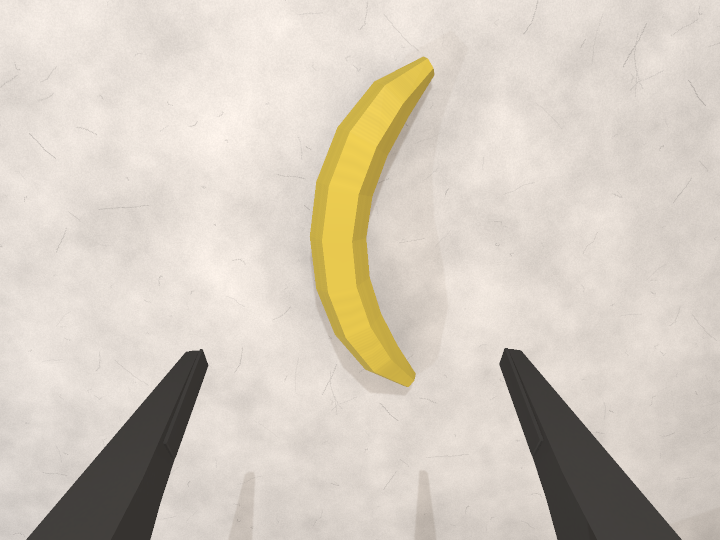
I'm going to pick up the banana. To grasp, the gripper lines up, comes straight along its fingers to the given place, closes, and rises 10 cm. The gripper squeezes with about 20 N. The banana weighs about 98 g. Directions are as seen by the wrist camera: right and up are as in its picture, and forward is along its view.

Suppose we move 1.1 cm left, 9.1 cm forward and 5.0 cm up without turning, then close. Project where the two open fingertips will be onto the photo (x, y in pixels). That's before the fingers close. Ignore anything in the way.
(249, 234) and (426, 234)

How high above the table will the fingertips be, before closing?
1.2 cm

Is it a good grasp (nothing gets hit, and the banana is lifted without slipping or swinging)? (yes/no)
yes

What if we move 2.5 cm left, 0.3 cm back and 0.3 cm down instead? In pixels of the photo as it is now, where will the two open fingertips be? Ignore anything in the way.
(126, 367) and (429, 365)

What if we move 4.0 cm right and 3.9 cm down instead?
(323, 470) and (618, 468)

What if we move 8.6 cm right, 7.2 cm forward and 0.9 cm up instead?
(425, 309) and (617, 308)

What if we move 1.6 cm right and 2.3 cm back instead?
(230, 374) and (583, 372)

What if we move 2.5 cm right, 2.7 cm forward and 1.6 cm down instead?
(293, 382) and (540, 381)

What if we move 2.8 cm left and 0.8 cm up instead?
(122, 334) and (419, 333)

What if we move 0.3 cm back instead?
(203, 359) and (504, 358)

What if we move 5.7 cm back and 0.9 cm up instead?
(96, 376) and (600, 373)
